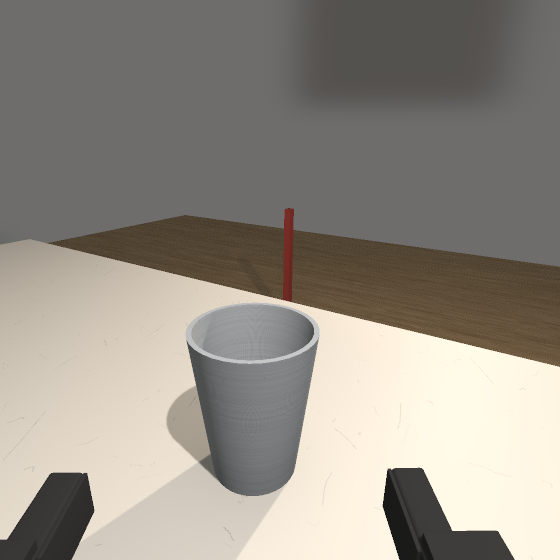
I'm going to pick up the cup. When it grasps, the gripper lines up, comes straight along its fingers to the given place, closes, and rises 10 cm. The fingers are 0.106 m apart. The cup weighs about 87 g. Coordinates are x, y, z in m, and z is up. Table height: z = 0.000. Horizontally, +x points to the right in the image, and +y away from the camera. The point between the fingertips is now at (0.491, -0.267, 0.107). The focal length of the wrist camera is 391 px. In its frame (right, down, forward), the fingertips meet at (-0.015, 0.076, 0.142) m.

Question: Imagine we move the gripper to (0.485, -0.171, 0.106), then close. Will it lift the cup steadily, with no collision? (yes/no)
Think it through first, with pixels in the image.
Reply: Open fingertips: (155, 354) and (333, 353)
Their height above the table: 0.106 m
Way in: clear.
The fingers overlap it by 0.017 m from their tips.
They meet a corner or a slope.
That's too steep for friction to hold.
Answer: no
